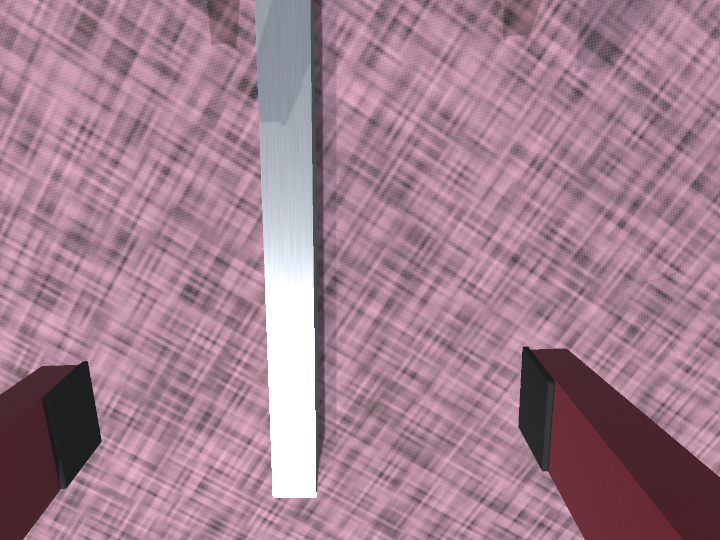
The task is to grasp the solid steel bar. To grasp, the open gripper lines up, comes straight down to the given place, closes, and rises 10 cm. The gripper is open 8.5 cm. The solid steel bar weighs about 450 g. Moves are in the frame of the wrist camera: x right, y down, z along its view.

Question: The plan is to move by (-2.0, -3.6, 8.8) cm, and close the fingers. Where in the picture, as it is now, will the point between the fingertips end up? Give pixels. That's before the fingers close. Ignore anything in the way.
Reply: (275, 238)

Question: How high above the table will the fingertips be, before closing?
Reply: 0.7 cm

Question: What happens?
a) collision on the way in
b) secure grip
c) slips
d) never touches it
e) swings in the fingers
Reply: b

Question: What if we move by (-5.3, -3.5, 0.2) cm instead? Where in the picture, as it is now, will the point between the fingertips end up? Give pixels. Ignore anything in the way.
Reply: (47, 220)

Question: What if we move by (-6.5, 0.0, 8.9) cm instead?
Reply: (151, 339)

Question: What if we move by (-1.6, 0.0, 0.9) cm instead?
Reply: (240, 385)

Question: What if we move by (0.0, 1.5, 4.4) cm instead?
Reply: (323, 414)
